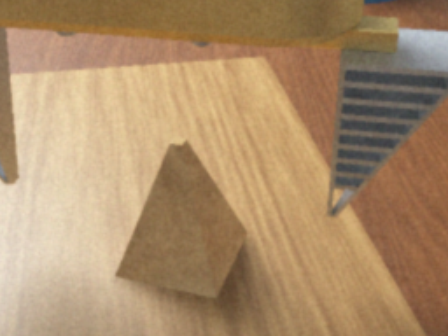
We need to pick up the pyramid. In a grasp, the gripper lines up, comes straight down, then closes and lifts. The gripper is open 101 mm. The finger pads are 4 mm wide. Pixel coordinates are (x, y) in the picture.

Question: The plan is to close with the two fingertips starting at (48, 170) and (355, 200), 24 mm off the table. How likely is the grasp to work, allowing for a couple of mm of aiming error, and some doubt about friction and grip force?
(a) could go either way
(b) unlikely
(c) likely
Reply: c
